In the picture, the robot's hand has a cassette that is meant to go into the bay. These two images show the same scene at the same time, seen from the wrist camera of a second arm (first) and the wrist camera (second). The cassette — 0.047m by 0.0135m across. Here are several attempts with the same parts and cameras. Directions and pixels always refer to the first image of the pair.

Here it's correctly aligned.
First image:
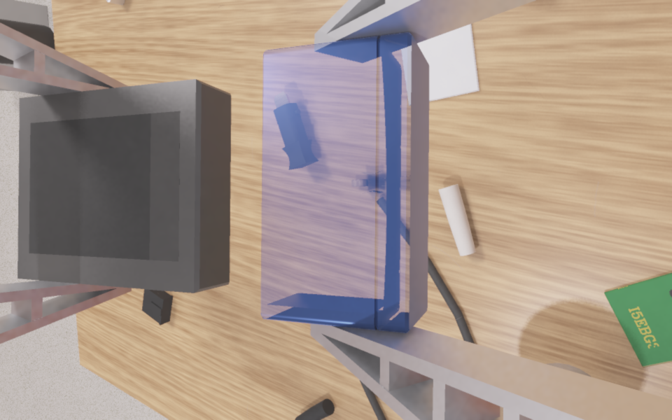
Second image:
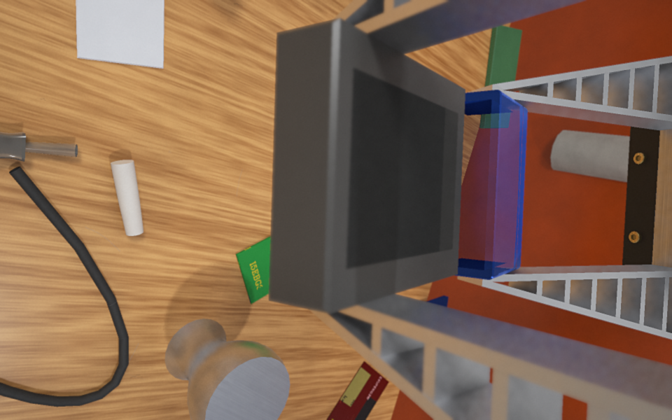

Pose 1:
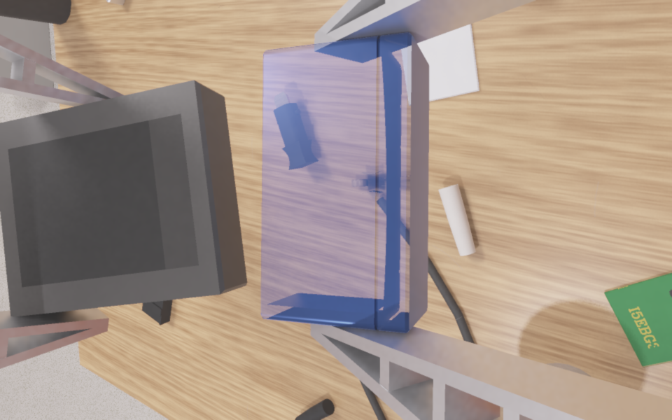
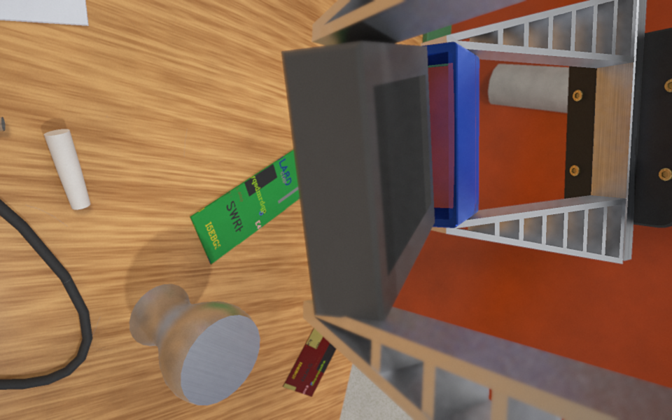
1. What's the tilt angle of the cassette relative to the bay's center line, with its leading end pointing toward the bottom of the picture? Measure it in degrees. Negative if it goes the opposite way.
-8

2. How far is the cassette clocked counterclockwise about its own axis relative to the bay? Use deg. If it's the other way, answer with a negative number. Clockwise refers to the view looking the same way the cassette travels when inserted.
0

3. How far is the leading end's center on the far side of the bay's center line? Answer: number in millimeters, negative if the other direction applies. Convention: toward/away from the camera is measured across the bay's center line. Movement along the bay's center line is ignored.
0

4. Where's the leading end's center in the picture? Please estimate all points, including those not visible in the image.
(224, 187)

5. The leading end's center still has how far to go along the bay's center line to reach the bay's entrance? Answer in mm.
15 mm

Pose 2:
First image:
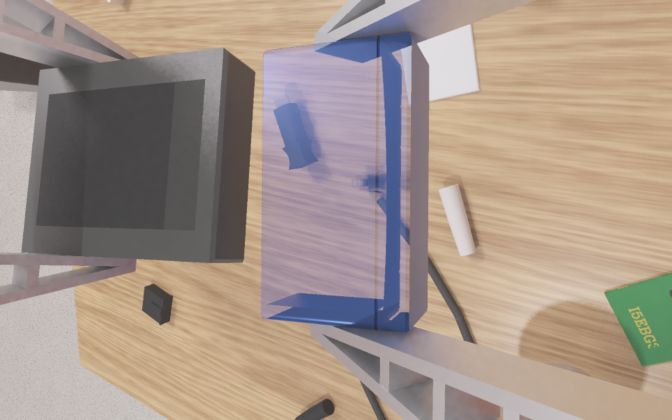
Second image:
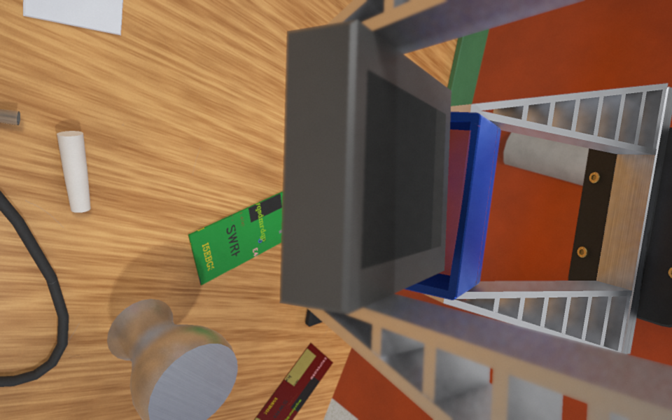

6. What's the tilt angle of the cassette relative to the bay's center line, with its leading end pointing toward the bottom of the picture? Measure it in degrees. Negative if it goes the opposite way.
0

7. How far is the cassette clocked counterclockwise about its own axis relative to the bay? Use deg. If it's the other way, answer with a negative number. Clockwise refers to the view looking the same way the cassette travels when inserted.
5

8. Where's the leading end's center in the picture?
(236, 159)

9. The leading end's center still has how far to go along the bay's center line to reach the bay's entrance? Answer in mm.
12 mm

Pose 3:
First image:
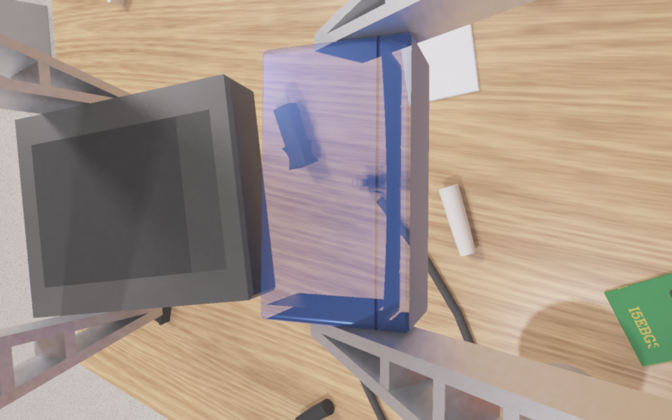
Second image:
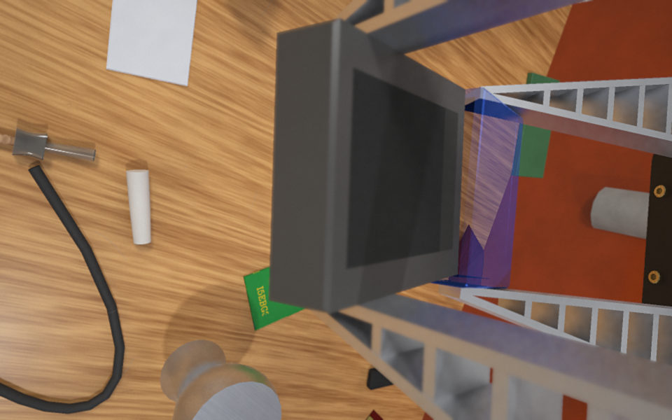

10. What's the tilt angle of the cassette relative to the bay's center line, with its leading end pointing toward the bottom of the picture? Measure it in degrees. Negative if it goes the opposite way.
-7

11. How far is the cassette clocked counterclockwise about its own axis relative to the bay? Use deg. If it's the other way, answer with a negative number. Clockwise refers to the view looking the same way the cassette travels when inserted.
0

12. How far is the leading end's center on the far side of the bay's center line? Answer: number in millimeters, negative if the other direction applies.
-2

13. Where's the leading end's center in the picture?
(253, 187)

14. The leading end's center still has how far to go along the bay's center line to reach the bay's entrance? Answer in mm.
6 mm

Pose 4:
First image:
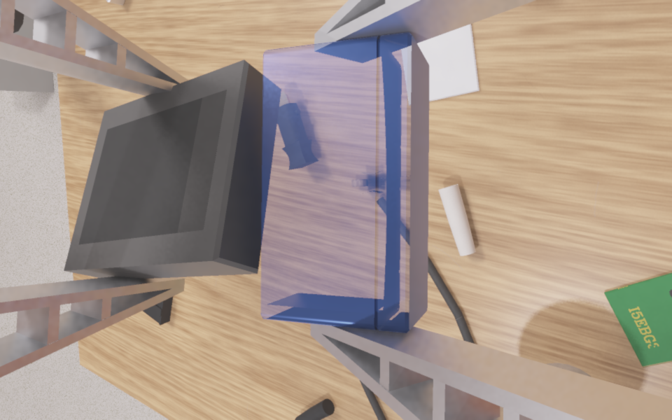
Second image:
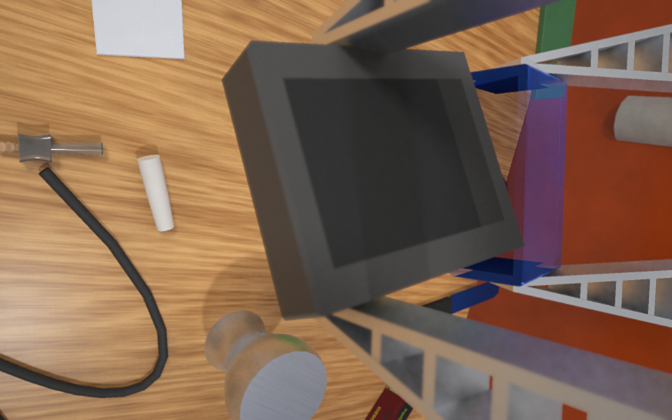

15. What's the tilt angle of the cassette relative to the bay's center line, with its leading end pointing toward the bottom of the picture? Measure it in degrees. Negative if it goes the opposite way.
-7

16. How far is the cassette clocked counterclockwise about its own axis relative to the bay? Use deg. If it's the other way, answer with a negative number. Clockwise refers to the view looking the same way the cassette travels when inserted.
18

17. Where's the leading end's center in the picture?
(253, 164)

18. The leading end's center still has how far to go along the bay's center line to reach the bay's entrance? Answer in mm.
8 mm
